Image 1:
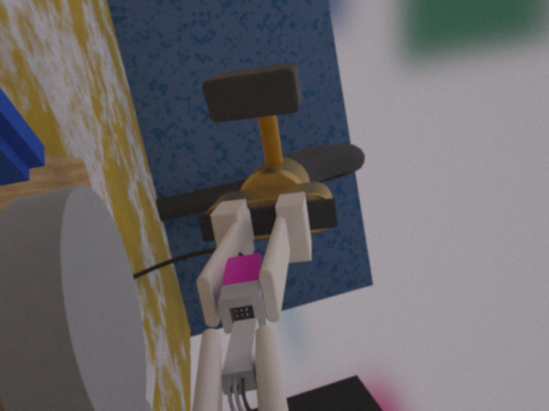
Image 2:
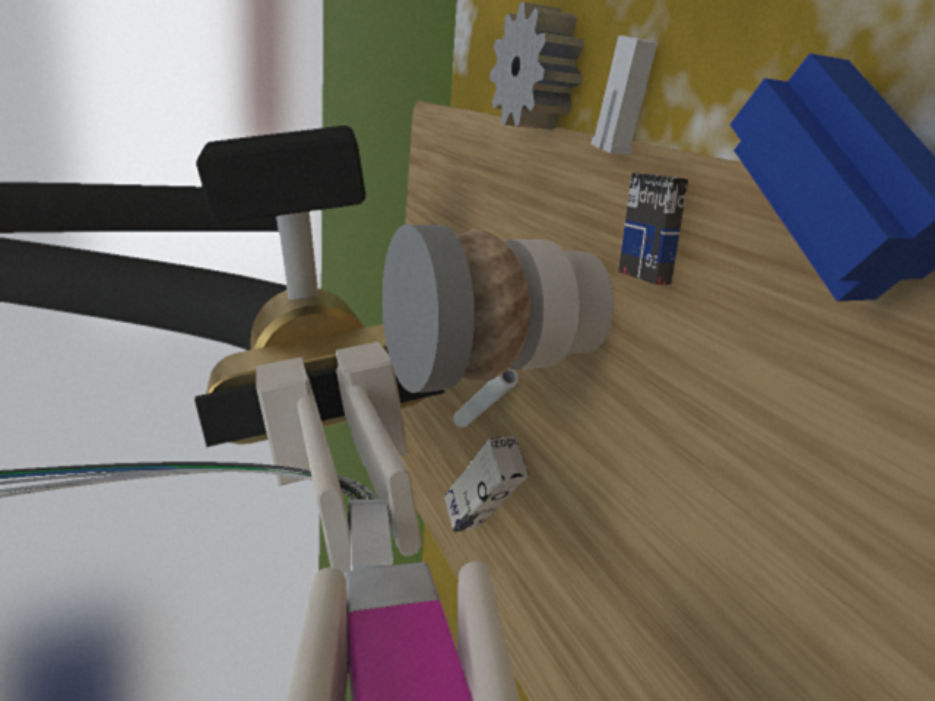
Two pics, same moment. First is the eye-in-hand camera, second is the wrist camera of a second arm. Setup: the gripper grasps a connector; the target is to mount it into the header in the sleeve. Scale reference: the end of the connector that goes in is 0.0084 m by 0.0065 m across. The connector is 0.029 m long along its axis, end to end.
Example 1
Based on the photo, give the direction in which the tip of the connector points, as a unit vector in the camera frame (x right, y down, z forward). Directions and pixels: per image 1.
[0.02, -0.26, 0.97]

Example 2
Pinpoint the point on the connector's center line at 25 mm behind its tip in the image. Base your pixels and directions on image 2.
(368, 519)

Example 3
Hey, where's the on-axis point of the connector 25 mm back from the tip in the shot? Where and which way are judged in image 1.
(239, 374)

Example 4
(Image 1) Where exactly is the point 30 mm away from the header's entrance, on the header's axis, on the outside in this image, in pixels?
(238, 365)

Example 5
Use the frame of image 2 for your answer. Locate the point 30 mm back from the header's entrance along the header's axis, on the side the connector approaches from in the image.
(371, 525)

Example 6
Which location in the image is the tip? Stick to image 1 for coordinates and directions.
(247, 327)

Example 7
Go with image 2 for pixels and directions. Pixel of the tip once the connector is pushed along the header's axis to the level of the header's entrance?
(376, 603)

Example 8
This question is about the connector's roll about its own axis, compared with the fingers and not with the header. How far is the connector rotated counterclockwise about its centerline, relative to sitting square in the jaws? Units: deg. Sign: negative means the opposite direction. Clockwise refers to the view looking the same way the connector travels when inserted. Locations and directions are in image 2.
12

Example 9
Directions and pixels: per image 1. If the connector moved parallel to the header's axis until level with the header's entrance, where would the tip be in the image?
(247, 314)

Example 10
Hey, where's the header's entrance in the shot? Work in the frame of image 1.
(242, 314)

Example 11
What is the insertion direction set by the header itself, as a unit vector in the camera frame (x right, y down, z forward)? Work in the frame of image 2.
[0.25, 0.23, -0.94]

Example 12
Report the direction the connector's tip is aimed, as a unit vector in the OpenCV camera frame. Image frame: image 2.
[0.18, 0.24, -0.96]

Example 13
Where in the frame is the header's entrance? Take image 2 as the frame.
(387, 599)

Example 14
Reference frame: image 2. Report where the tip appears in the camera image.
(371, 578)
